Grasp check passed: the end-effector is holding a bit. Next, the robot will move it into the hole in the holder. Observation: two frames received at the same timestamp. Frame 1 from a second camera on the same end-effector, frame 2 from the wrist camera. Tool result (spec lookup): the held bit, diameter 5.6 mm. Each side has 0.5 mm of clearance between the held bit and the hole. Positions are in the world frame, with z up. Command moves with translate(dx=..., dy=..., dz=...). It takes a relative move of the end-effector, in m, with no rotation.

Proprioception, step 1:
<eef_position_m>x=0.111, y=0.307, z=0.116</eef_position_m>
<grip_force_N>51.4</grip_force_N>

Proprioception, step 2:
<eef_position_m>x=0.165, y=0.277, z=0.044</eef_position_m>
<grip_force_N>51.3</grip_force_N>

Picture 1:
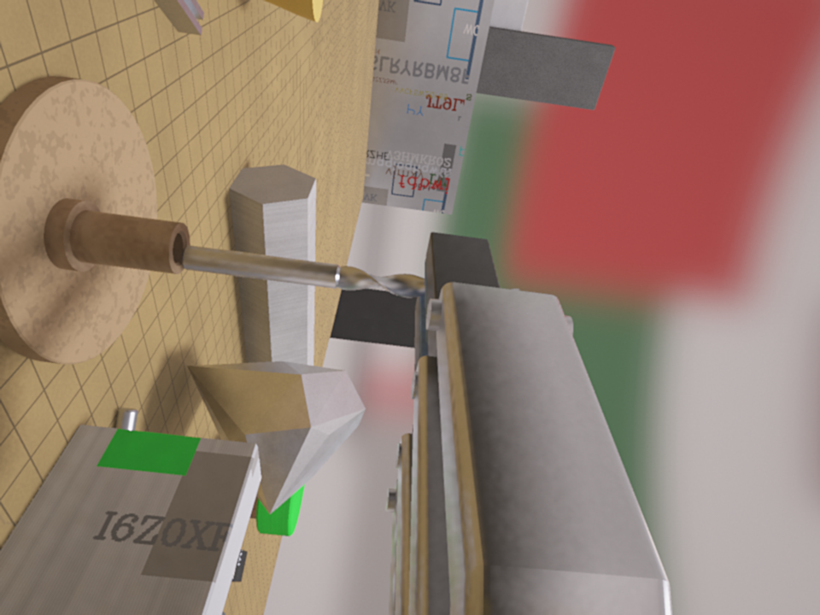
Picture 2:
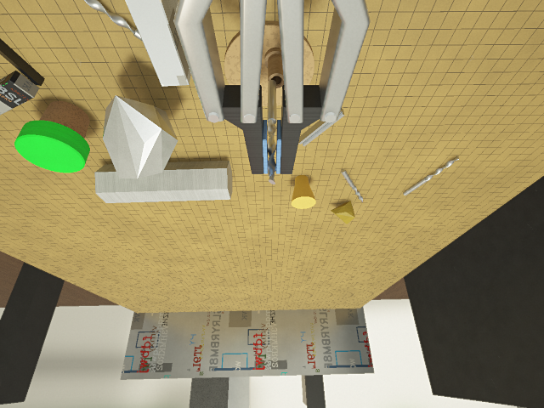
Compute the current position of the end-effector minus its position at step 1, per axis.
x=0.054, y=-0.030, z=-0.072
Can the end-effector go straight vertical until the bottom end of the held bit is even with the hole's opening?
translate(dx=0.000, dy=0.000, dz=0.000)
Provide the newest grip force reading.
51.3 N
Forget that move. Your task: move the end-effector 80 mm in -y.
translate(dx=0.000, dy=-0.080, dz=0.000)
